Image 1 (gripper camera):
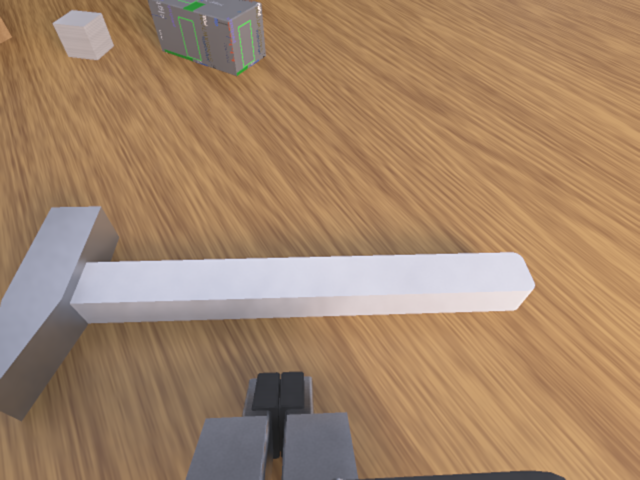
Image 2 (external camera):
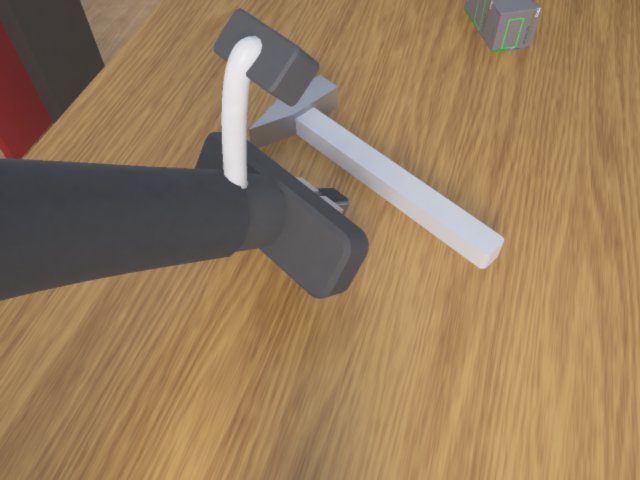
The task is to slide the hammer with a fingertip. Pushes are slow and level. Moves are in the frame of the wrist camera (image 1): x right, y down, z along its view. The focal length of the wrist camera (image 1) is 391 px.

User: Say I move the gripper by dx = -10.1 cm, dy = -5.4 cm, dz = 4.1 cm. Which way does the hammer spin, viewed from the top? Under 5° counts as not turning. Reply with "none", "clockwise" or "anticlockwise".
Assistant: anticlockwise
